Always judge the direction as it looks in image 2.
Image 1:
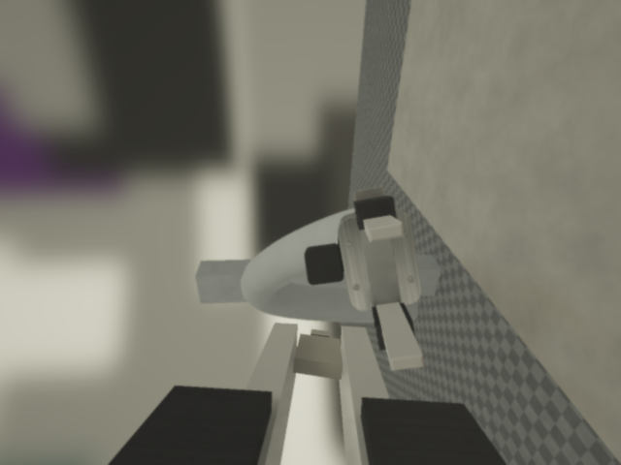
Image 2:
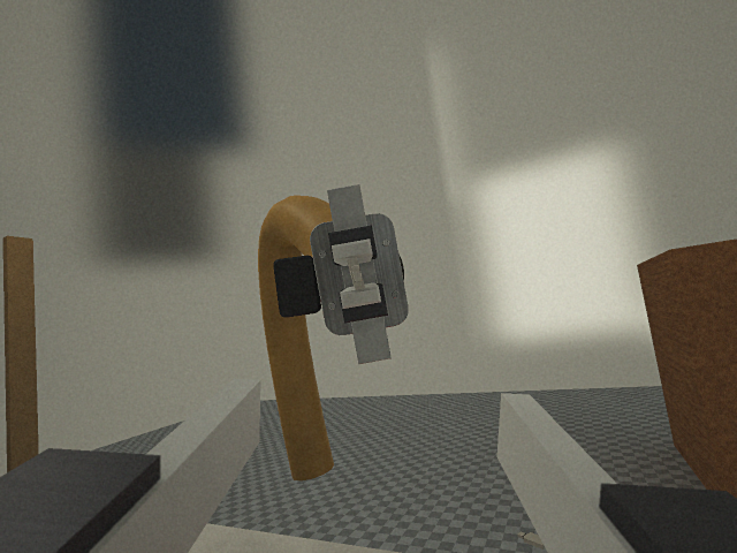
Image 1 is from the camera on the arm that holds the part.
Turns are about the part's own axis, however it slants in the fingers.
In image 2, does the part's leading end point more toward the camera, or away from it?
toward
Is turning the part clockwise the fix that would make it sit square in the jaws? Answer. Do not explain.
yes
